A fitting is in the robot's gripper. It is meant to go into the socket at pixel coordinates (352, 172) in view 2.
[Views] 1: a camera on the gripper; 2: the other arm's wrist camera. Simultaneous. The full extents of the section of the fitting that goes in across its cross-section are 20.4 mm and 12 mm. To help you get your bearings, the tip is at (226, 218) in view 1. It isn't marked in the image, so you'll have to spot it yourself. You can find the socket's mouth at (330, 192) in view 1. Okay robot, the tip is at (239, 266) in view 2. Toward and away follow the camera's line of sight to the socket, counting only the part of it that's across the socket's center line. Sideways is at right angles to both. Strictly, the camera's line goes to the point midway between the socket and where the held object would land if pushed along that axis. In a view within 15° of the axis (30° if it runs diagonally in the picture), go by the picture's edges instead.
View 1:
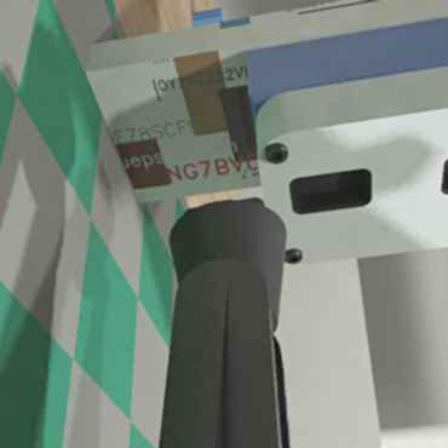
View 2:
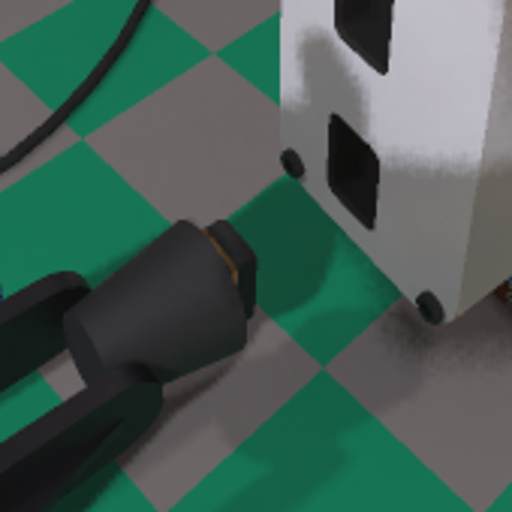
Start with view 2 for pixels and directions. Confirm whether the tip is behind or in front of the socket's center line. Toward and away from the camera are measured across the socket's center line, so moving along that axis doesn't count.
Behind
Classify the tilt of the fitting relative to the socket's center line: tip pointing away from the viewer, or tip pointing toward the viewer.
Away
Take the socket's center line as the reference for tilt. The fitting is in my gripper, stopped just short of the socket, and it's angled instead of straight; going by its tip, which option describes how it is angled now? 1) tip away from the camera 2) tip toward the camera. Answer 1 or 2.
1
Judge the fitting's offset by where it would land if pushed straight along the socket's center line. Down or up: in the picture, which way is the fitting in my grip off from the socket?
down
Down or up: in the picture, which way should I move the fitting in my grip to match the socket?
up
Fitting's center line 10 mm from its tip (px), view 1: (228, 247)
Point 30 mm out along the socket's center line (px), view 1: (344, 273)
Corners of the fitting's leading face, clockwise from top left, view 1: (184, 208), (261, 195), (267, 228), (194, 239)
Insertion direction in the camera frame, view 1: [-0.02, -0.78, 0.62]
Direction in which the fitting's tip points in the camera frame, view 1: [-0.06, -0.78, 0.63]
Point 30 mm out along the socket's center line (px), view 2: (218, 257)
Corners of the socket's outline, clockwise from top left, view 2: (333, 113), (377, 156), (371, 230), (329, 187)
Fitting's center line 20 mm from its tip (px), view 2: (152, 320)
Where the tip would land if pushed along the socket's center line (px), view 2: (308, 221)
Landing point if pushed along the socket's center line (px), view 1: (226, 173)
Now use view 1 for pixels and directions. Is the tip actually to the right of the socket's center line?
No
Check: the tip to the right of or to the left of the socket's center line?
Left
